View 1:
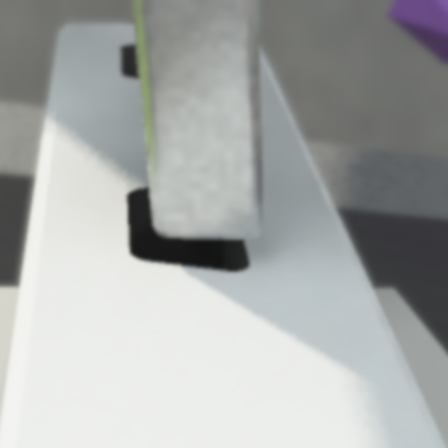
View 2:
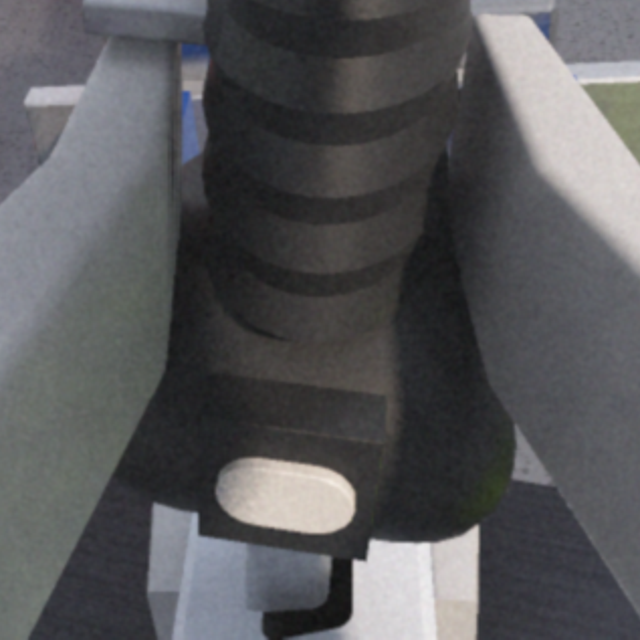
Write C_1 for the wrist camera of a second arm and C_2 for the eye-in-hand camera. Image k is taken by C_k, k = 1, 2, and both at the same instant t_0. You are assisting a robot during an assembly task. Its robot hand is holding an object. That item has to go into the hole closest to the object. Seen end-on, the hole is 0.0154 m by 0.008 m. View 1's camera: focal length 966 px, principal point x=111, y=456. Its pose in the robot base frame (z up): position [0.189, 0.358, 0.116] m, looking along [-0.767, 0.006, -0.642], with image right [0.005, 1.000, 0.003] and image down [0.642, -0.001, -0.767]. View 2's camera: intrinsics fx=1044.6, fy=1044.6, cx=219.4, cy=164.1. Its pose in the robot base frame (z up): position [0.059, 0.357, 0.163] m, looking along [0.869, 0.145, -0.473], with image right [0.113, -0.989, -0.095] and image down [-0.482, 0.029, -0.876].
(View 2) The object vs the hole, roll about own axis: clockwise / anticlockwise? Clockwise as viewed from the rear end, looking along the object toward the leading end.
clockwise
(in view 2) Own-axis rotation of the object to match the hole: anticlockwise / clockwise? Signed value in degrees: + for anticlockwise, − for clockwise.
+4
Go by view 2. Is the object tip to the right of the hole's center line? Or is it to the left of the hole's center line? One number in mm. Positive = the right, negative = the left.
-1.4
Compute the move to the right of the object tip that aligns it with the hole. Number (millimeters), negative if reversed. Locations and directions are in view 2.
+1.4
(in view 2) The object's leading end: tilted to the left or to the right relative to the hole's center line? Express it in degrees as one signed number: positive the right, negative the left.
-7
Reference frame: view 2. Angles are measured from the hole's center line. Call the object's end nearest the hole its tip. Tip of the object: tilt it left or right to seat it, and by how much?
Right by 7°
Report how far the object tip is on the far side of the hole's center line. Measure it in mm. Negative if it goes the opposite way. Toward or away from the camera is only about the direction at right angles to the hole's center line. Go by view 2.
+0.6
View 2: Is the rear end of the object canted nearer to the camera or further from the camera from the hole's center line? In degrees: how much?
nearer, 2°
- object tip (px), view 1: x=206, y=200
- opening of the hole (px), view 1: x=183, y=222
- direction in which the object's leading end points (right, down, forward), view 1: [0.12, 0.80, 0.58]
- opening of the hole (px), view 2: x=309, y=566
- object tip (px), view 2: x=292, y=549
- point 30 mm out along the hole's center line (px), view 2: x=286, y=309
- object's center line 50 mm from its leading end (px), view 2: x=333, y=62
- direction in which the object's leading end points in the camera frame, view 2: [-0.02, 0.84, 0.54]
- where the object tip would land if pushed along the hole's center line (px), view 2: x=293, y=562
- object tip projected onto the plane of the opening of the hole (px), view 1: x=204, y=224
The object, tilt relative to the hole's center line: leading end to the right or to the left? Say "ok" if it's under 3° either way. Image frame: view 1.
right
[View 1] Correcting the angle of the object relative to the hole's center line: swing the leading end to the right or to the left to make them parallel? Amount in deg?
left, 7°
